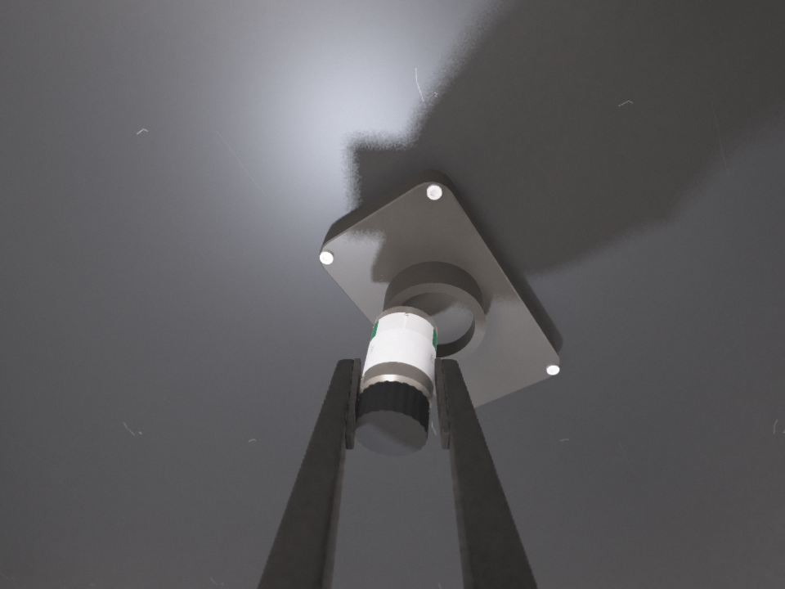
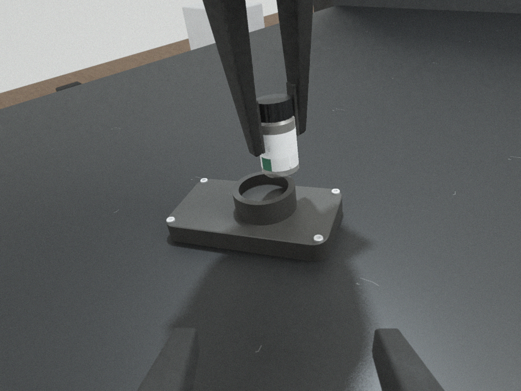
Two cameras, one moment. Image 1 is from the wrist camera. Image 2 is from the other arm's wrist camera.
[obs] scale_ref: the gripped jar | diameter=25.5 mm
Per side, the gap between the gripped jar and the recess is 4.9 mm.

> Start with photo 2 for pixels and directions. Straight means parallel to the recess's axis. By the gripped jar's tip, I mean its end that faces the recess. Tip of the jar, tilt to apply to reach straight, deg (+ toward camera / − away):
-6°
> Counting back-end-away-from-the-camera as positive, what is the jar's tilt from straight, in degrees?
6 degrees
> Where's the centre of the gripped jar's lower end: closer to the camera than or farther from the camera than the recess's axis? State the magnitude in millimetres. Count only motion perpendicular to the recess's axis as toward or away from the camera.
0.0 mm
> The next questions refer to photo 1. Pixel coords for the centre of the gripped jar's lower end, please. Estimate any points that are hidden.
(406,327)
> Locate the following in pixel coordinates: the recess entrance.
(433,326)
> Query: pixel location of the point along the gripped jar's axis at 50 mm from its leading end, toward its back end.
(390,432)
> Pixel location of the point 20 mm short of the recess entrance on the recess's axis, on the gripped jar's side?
(433,358)
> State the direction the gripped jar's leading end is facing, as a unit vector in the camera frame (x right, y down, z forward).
[0.12, -0.62, 0.78]
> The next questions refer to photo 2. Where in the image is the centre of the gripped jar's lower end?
(280,171)
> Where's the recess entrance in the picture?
(263,186)
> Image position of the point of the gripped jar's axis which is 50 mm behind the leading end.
(272,100)
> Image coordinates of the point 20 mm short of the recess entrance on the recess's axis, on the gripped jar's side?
(259,161)
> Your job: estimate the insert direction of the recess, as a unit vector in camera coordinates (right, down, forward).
[0.13, 0.83, 0.54]
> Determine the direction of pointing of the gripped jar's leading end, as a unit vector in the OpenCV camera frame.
[0.12, 0.88, 0.45]
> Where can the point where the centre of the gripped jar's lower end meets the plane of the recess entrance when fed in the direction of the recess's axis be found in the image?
(282,184)
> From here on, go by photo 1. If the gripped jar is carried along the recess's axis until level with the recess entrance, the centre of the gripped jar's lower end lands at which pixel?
(407,312)
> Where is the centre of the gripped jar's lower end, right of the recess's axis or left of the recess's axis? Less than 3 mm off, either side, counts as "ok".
left
